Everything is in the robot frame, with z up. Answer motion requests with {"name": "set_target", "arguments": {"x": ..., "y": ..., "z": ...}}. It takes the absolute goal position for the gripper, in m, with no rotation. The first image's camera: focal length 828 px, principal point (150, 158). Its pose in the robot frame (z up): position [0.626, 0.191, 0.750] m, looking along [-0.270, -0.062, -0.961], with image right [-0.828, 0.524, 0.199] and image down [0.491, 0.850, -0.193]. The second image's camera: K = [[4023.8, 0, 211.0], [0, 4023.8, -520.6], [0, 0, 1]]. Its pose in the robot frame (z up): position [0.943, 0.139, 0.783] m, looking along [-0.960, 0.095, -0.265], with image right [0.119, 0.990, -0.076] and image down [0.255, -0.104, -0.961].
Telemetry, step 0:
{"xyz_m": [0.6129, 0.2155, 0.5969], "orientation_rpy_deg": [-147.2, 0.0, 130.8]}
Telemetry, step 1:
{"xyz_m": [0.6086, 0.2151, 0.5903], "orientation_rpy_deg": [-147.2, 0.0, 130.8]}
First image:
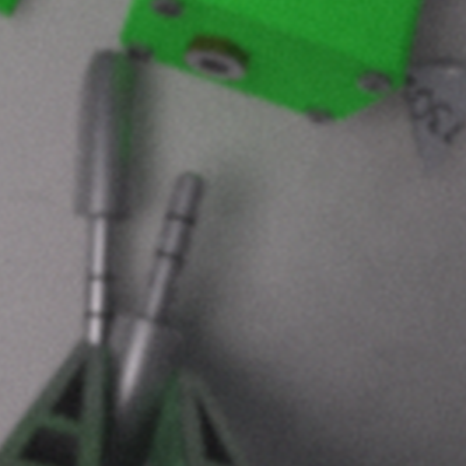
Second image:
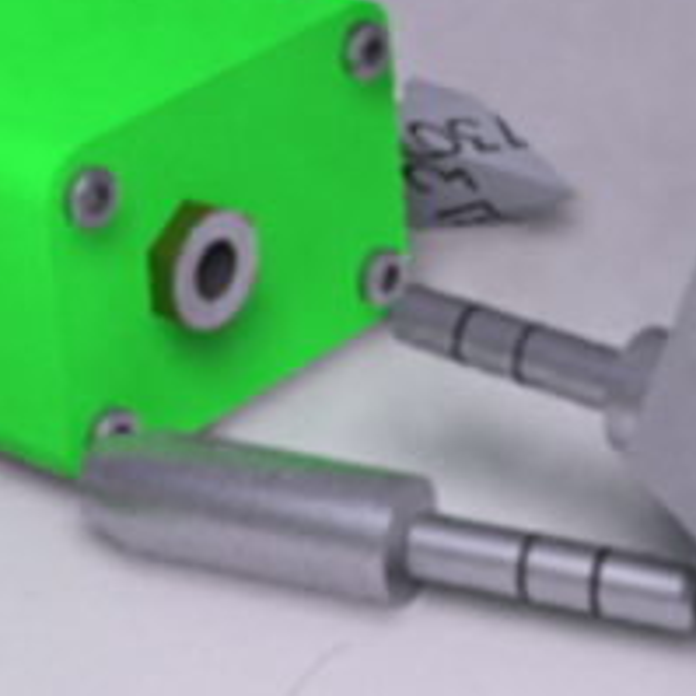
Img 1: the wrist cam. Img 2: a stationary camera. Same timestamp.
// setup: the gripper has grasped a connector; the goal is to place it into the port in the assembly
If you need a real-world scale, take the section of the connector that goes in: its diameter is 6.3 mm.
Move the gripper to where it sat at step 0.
{"name": "set_target", "arguments": {"x": 0.6129, "y": 0.2155, "z": 0.5969}}
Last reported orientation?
[-147.2, 0.0, 130.8]
